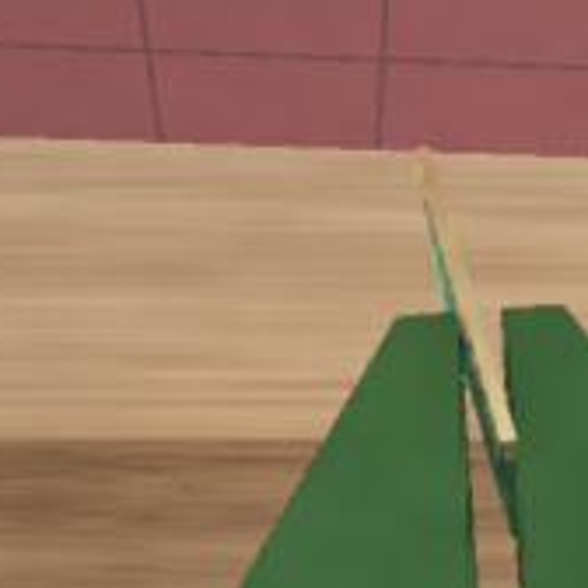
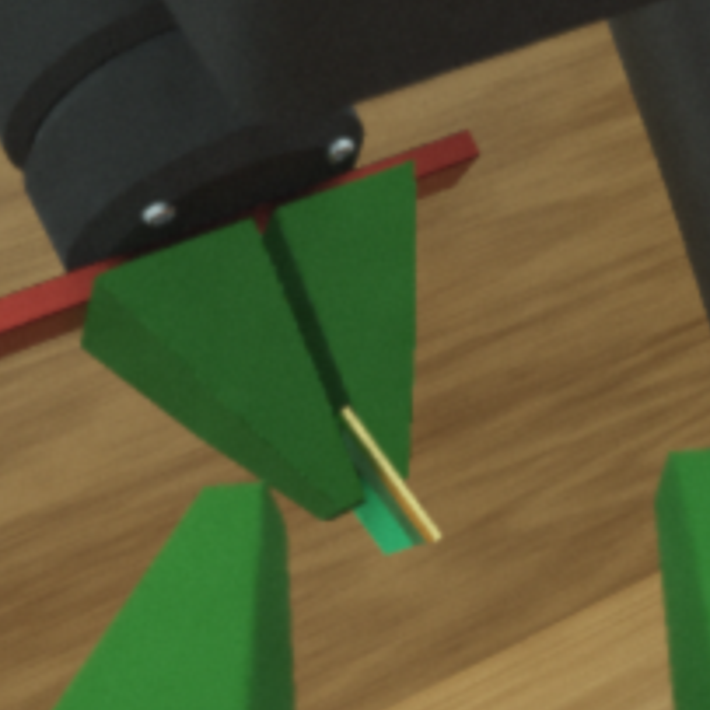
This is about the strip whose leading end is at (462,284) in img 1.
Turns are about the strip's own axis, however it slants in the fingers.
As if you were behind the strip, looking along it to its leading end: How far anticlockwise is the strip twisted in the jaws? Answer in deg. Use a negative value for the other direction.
-11

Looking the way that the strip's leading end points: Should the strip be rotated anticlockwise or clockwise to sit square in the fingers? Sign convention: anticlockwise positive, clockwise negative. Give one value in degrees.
11

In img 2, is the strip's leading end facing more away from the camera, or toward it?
toward
